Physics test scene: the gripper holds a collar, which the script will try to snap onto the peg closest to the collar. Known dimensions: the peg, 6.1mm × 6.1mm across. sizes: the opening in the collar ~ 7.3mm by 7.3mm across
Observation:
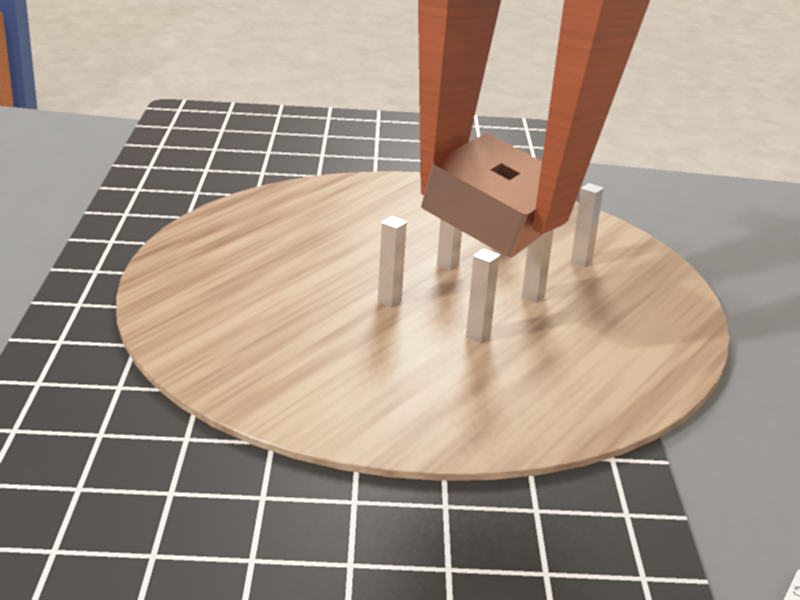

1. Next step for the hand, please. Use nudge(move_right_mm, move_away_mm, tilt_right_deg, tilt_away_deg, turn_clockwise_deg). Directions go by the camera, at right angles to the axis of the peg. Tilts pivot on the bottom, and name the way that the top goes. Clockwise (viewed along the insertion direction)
nudge(0.0, 3.1, -11, 6, 3)

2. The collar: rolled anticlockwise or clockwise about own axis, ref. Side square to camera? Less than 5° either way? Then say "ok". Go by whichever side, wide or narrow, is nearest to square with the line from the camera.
clockwise

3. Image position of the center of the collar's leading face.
(490, 214)

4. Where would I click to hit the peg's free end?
(486, 255)

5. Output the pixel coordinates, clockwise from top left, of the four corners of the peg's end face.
(473, 255), (483, 249), (499, 254), (489, 261)

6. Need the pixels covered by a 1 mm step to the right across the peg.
3.1

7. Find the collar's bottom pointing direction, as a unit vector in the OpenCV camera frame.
[-0.23, 0.79, 0.57]

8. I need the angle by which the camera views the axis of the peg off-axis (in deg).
64°

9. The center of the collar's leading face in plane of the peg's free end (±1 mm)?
no

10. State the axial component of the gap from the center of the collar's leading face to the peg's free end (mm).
15.8 mm

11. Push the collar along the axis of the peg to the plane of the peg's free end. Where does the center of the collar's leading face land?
(486, 259)

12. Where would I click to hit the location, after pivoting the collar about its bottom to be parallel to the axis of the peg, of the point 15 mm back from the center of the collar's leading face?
(495, 170)

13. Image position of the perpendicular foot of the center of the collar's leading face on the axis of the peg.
(491, 210)
